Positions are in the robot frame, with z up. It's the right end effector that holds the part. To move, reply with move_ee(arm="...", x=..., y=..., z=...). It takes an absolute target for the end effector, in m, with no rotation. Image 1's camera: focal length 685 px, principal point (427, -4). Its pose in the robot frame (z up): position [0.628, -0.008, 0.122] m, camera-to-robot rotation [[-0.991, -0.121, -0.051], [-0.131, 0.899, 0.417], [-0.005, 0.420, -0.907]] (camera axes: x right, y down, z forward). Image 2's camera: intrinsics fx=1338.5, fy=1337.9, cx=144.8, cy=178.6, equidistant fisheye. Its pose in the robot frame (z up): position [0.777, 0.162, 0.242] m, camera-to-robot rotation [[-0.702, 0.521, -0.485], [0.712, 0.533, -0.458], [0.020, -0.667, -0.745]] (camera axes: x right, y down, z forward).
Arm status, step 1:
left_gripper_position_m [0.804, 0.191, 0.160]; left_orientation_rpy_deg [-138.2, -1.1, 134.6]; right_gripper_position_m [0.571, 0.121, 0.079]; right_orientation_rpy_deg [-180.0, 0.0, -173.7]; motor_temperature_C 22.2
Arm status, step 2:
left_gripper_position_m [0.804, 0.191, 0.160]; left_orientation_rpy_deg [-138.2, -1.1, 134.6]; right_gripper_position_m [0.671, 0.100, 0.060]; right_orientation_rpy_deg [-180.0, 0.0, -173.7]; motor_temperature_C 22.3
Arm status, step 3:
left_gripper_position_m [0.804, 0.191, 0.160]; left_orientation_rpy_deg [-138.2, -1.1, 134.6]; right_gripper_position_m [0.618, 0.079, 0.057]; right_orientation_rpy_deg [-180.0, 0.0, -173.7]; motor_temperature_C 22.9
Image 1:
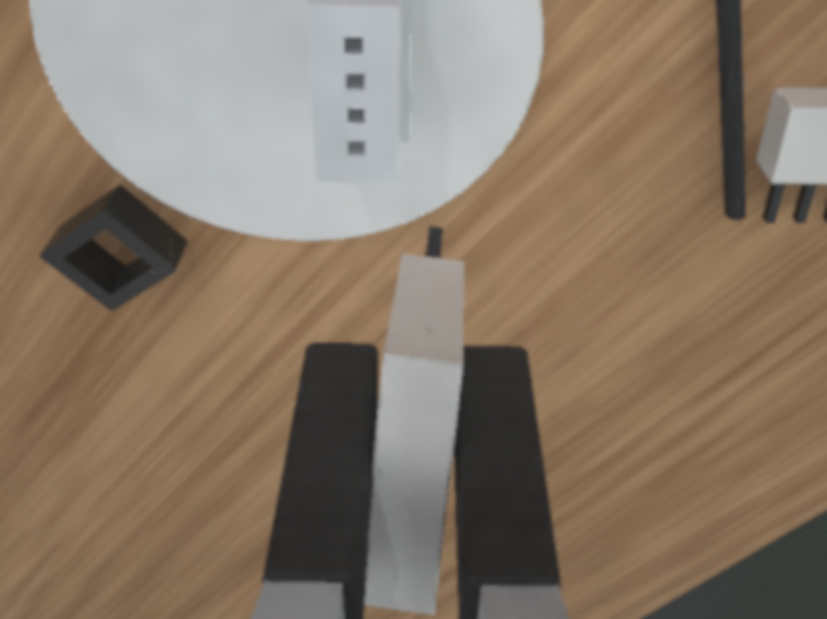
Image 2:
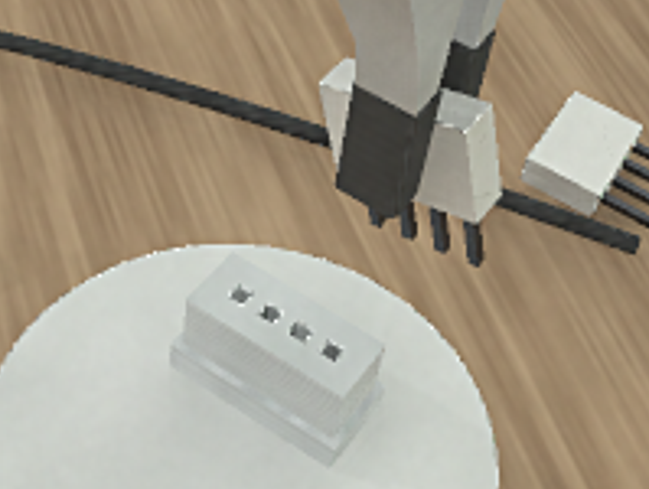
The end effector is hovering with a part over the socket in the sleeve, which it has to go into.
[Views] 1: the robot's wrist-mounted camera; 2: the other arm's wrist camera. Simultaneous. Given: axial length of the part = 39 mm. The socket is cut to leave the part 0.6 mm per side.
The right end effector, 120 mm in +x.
move_ee(arm="right", x=0.738, y=0.079, z=0.057)
